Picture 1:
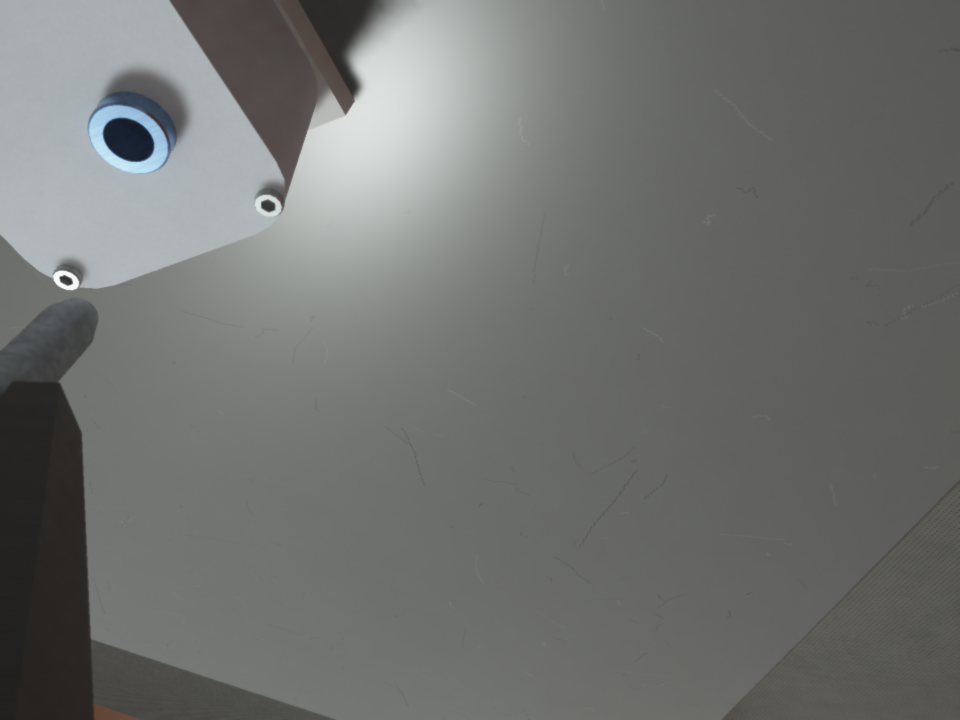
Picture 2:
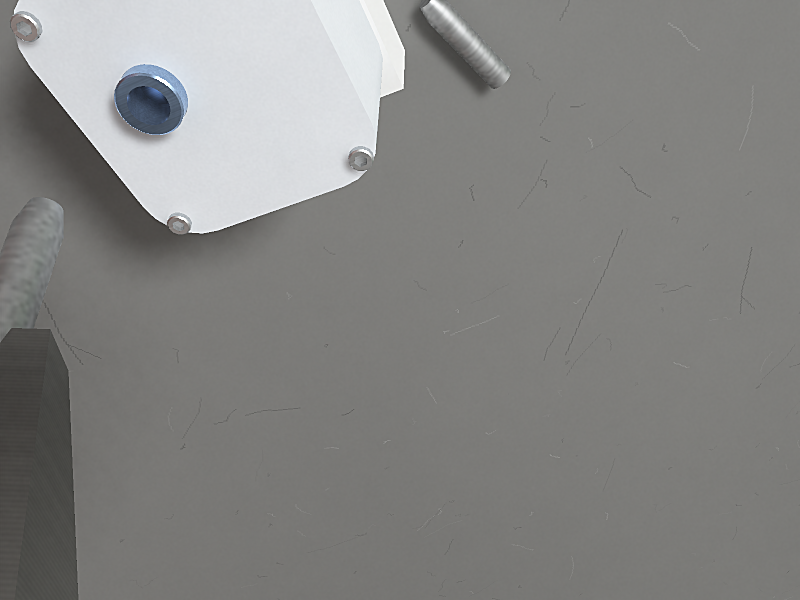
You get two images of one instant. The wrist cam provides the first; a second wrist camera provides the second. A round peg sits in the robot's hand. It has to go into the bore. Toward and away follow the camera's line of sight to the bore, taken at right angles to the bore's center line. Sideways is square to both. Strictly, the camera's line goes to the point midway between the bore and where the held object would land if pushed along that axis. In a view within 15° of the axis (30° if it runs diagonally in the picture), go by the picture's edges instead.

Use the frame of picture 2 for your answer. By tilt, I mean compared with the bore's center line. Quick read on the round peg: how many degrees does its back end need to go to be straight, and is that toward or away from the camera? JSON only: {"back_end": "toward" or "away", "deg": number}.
{"back_end": "toward", "deg": 13.7}
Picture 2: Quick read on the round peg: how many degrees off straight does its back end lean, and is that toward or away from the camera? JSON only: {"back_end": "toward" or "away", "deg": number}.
{"back_end": "away", "deg": 13.7}
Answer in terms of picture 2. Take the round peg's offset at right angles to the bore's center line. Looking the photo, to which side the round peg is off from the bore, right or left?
Left
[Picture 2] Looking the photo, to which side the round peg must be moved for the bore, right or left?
Right
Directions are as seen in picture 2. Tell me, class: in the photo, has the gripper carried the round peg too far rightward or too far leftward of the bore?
It has carried it too far leftward.
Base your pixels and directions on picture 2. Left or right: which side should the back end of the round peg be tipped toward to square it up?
Left
